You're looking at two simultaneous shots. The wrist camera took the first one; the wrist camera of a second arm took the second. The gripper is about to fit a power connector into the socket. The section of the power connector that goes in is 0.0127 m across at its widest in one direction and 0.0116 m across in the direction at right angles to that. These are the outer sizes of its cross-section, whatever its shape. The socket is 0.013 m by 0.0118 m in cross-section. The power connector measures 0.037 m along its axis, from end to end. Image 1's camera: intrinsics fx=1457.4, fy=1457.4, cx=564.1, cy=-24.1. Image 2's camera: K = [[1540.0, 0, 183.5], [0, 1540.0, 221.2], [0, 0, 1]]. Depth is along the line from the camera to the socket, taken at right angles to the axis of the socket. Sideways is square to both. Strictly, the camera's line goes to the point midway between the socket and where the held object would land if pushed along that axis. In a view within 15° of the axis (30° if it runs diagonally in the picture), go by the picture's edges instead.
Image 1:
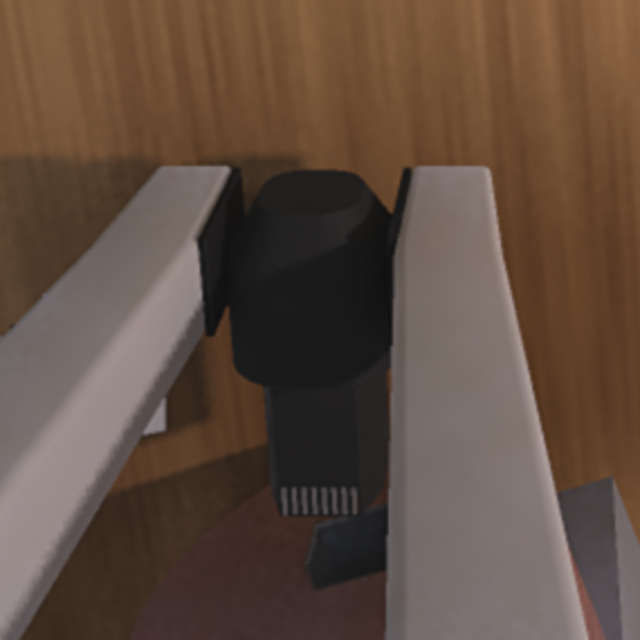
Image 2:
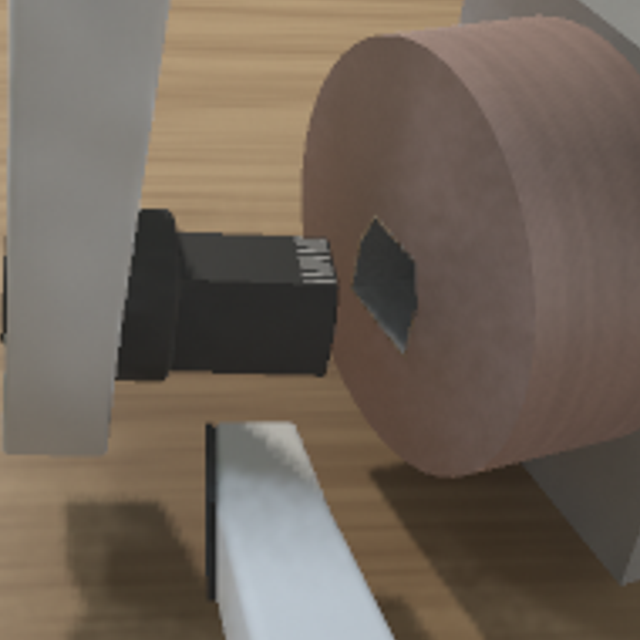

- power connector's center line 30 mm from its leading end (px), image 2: [63, 291]
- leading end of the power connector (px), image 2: [326, 301]
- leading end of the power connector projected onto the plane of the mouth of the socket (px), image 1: [354, 540]
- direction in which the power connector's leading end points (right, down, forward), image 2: [0.99, 0.04, 0.11]
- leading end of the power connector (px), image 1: [328, 484]
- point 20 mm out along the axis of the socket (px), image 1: [294, 400]
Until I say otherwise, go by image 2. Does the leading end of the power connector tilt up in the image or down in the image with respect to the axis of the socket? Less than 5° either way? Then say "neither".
down
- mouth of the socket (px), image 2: [385, 281]
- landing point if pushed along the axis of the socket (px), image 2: [388, 289]
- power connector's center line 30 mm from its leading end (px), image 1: [314, 248]
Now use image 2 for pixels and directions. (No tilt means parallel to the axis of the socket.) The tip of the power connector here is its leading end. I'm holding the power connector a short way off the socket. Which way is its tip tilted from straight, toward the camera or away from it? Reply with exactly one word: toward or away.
toward
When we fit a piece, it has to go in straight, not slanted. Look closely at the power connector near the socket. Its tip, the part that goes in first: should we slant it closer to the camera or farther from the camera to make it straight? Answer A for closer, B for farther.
B
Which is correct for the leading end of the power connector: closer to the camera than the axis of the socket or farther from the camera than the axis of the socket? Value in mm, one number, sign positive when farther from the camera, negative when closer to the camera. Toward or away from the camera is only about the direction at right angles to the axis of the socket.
-0.1
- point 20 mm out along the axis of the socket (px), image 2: [229, 310]
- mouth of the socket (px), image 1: [360, 542]
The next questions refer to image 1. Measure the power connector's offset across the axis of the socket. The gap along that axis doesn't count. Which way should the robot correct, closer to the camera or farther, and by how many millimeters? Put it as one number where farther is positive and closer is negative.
-0.9 mm
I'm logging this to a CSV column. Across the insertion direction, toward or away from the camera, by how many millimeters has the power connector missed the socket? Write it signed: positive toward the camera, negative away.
-0.9
